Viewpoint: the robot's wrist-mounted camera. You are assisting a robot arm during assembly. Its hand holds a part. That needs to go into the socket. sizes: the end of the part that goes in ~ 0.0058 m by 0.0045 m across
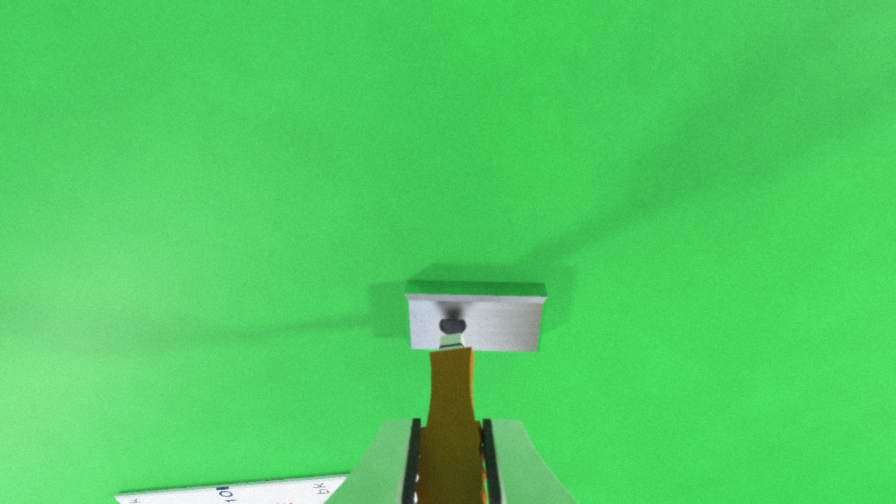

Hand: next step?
Turn the part 11 degrees clockwise, as seen from its rear end. Then push it straight in.
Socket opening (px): (452, 325)
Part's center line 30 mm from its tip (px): (451, 460)
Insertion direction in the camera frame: [0.04, -0.57, 0.82]
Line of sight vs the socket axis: 43 degrees
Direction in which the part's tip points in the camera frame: [0.01, -0.59, 0.80]
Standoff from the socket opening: 4.4 mm
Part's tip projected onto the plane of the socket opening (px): (452, 325)
